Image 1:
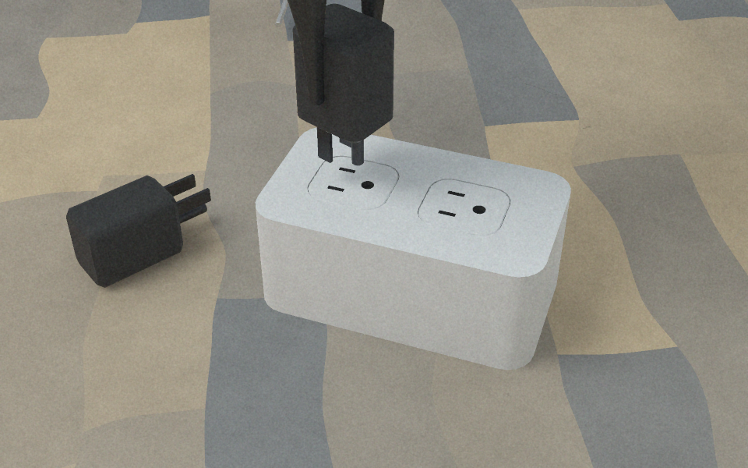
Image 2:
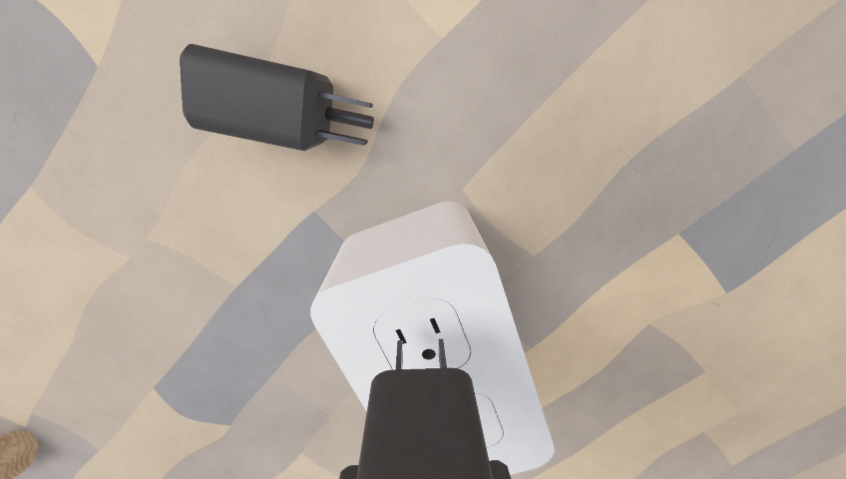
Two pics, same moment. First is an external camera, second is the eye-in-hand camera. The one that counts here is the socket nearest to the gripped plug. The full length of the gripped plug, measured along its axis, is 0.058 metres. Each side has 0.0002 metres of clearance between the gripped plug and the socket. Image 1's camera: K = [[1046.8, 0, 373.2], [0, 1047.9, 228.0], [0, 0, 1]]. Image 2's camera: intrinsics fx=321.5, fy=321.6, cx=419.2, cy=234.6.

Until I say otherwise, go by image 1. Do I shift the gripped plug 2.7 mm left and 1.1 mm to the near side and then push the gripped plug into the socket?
No. That move goes the wrong way. Roll the gripped plug 19 degrees counterclockwise, as seen from its back end. Shift the gripped plug 2.7 mm right and 1.1 mm to the near side. Then slide it straight in.
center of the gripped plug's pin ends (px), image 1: (346, 157)
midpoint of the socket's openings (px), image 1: (353, 181)
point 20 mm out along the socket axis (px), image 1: (352, 140)
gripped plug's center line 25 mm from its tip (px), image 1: (344, 103)
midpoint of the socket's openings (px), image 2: (423, 342)
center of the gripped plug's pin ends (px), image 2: (420, 359)
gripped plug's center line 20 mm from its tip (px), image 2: (422, 415)
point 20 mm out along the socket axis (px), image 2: (425, 387)
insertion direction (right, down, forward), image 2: [-0.02, -0.37, 0.93]
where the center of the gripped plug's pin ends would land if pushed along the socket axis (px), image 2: (420, 336)
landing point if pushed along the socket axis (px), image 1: (346, 180)
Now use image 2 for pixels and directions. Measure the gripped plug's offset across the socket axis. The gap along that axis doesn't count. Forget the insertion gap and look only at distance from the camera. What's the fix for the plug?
Move it away from the camera.
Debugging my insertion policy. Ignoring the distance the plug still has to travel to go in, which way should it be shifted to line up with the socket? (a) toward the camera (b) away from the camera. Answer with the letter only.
b
